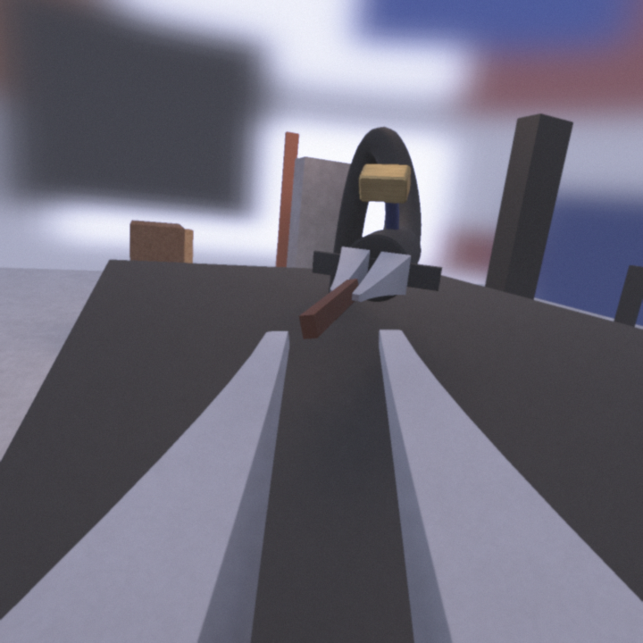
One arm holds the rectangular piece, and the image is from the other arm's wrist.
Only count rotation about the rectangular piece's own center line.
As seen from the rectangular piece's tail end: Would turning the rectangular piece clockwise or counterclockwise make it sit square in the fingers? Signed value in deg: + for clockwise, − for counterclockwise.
-15
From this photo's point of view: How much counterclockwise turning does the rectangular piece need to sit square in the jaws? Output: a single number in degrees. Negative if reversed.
-15
